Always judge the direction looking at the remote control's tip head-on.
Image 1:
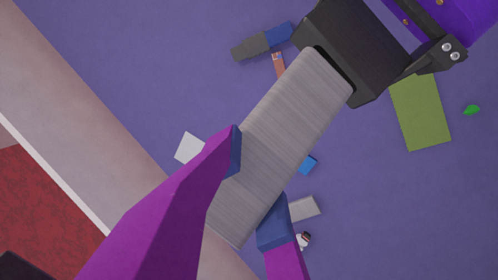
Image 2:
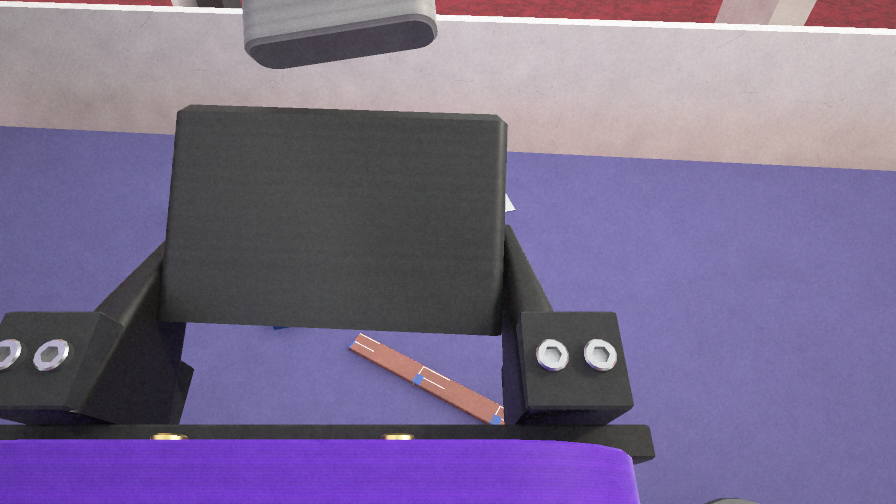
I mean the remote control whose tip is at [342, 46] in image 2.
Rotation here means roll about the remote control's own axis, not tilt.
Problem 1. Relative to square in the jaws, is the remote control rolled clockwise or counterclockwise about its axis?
Clockwise

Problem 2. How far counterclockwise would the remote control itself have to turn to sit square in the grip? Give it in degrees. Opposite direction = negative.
+17
